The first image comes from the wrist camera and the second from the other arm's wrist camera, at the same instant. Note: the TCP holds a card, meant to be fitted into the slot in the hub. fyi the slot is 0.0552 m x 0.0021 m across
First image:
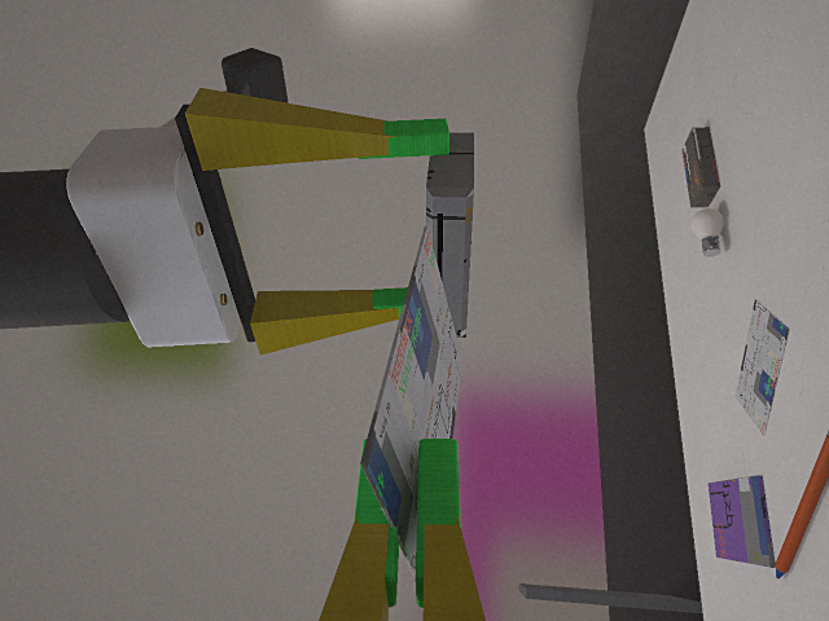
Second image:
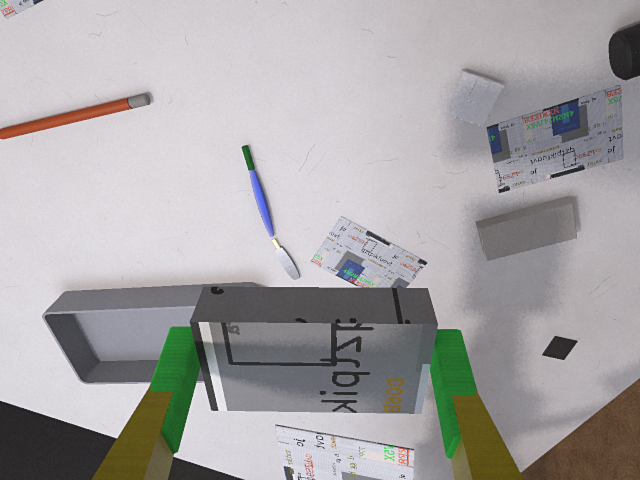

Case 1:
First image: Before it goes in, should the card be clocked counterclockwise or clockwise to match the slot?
clockwise
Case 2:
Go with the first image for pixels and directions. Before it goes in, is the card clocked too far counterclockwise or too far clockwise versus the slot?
counterclockwise
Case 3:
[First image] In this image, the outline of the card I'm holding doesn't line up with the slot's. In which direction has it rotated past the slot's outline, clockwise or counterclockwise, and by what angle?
Counterclockwise, 13°.
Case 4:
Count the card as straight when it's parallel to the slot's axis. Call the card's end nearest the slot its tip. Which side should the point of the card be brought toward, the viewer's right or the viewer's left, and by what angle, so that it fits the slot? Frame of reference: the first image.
The viewer's left, 4°
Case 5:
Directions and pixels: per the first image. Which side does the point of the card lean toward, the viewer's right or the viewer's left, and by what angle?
The viewer's right, 4°
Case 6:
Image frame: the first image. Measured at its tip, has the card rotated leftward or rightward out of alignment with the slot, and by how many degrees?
Rightward, 4°
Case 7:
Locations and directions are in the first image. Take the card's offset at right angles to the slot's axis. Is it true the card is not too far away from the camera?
Yes
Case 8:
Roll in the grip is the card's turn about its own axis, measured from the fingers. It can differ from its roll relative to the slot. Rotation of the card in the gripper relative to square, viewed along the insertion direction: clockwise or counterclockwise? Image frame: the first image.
Counterclockwise
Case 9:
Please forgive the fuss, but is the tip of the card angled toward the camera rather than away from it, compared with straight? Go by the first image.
No
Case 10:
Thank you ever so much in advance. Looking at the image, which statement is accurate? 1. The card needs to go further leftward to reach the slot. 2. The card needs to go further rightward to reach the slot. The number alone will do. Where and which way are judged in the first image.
1
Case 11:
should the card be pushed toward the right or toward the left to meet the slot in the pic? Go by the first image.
toward the left
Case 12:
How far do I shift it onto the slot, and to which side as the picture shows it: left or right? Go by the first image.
2.4 mm to the left
